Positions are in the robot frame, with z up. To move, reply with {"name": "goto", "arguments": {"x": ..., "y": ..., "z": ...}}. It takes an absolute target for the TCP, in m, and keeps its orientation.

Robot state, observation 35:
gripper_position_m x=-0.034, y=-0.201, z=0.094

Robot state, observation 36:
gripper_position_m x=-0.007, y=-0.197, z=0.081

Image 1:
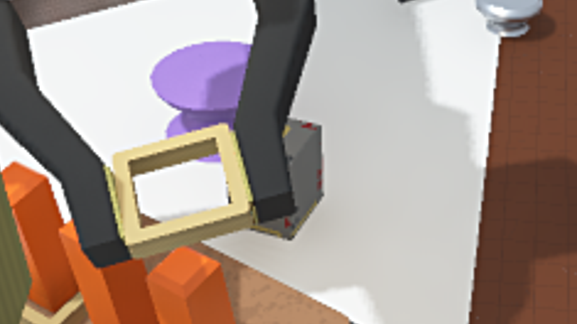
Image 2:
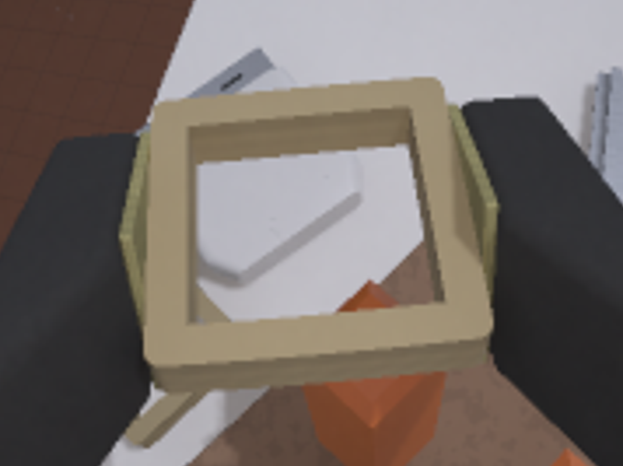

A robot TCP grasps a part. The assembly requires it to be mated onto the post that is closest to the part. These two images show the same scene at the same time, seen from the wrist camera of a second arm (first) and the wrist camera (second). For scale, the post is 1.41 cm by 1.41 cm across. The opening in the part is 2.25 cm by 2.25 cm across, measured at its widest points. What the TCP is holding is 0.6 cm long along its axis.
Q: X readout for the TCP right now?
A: -0.007 m
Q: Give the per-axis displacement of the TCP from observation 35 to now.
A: x=0.027, y=0.004, z=-0.013
